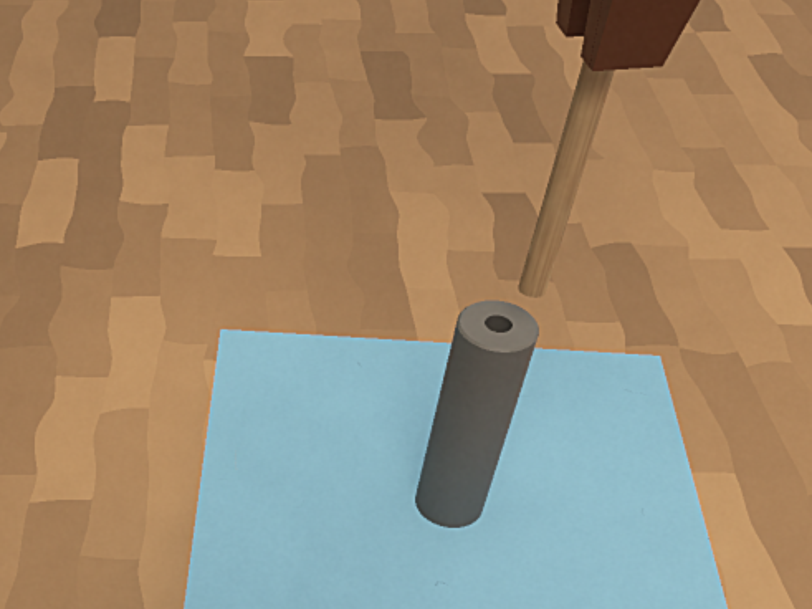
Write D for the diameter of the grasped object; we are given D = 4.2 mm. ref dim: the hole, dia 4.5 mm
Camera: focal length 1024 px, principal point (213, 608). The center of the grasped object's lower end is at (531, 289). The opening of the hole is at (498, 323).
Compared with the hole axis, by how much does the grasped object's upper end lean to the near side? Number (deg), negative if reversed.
-4

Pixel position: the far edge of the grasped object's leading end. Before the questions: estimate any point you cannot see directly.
(533, 282)

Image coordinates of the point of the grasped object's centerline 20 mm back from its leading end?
(569, 163)

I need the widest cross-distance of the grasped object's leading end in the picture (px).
28 px

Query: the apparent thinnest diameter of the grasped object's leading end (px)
14 px

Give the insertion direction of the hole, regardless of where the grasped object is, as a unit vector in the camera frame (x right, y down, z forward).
[-0.01, 0.60, 0.80]

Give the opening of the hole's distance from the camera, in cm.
17.8 cm

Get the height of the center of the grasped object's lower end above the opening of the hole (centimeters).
0.72 cm

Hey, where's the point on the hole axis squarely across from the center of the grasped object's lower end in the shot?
(509, 285)

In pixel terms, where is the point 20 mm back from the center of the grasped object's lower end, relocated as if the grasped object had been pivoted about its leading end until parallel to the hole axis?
(568, 168)

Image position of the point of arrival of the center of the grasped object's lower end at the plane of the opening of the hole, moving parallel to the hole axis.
(520, 327)
